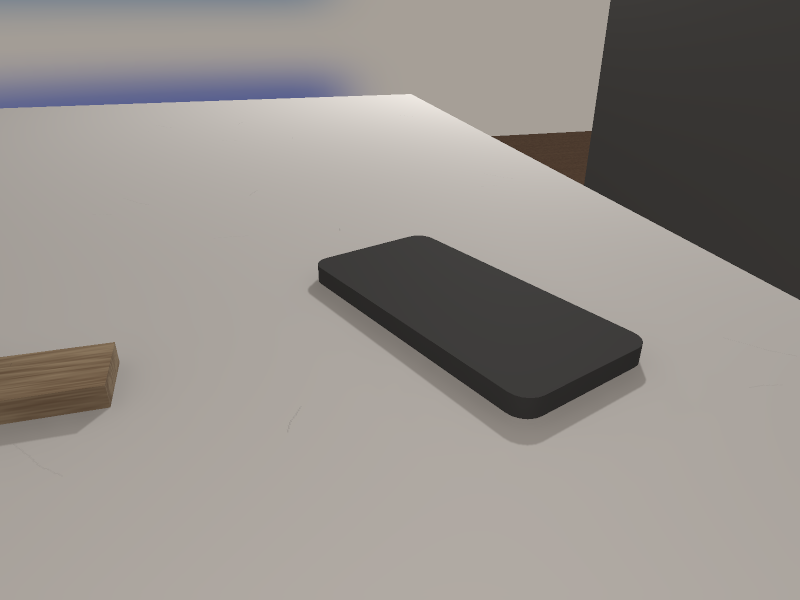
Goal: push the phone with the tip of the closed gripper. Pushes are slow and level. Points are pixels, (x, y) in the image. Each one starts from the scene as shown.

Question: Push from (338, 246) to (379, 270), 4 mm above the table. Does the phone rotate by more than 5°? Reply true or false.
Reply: false

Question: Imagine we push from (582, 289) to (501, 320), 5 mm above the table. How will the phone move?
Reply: It slides, and turns clockwise by about 25° (seen from above).

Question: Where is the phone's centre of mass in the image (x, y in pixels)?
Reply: (460, 305)

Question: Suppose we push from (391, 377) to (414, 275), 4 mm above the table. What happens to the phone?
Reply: It slides, and turns clockwise by about 25° (seen from above).

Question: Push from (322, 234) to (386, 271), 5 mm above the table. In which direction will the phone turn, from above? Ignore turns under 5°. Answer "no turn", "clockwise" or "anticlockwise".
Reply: no turn

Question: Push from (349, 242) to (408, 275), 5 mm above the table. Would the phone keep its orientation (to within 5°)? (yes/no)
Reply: yes

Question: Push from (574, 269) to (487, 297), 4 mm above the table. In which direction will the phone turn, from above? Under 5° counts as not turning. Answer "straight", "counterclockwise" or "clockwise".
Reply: straight

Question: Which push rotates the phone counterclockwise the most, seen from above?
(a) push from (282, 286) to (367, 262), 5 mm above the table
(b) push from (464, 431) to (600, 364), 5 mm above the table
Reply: (b)
